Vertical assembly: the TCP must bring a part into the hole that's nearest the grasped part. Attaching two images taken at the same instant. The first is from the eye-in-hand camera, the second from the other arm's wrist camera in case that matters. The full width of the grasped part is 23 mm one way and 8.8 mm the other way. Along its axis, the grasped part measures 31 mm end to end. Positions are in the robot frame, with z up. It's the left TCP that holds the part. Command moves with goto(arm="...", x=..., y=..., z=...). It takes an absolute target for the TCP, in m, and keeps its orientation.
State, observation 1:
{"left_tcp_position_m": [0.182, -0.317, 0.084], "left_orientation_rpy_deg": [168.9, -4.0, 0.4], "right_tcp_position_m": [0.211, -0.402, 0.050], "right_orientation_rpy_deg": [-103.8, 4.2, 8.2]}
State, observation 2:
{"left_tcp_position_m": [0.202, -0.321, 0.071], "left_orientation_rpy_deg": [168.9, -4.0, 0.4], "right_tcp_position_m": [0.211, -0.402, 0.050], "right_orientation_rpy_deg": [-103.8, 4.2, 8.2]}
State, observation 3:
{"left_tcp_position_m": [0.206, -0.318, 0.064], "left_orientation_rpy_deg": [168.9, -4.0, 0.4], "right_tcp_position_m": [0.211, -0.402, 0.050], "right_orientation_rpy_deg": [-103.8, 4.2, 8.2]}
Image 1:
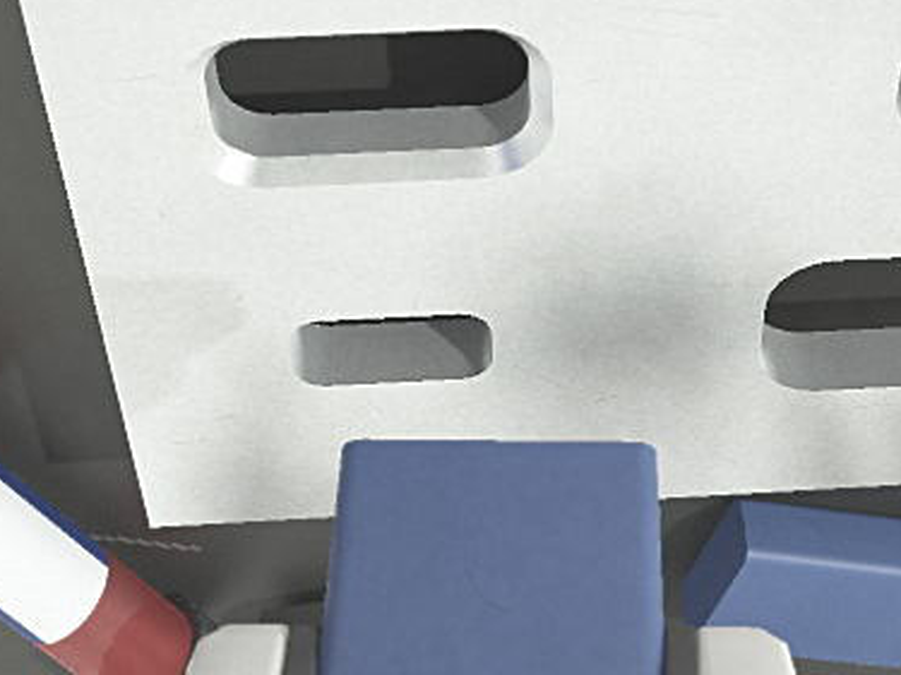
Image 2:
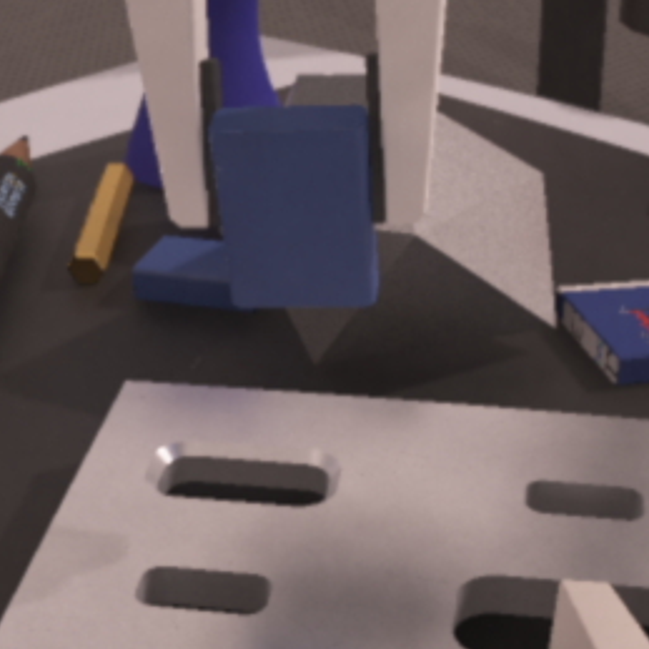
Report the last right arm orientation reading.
[-103.8, 4.2, 8.2]
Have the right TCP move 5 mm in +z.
goto(arm="right", x=0.211, y=-0.402, z=0.055)
